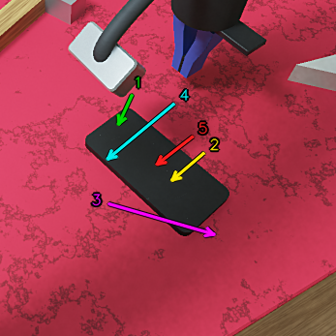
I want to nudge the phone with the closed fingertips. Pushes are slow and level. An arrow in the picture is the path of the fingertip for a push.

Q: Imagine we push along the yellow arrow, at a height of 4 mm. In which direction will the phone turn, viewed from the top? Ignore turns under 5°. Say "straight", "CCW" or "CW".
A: CW
